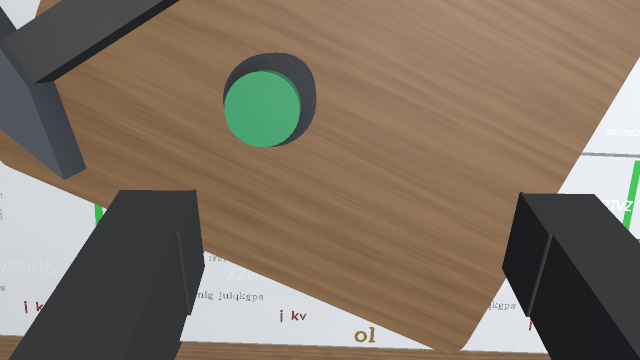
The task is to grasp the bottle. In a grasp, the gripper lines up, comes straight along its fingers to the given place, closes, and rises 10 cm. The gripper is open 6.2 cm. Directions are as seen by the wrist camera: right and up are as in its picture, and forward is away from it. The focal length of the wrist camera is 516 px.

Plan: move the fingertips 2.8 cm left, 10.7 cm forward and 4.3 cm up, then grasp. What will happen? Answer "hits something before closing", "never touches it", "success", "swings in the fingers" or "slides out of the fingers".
success
